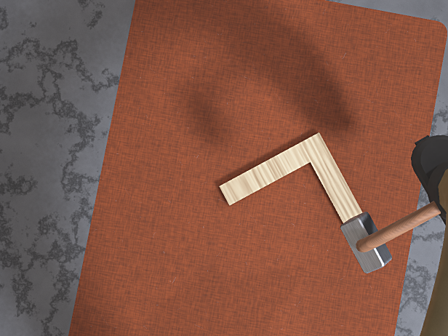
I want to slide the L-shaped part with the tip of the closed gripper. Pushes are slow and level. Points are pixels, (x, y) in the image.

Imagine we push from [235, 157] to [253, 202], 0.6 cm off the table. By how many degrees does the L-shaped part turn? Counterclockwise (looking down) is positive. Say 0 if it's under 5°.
22
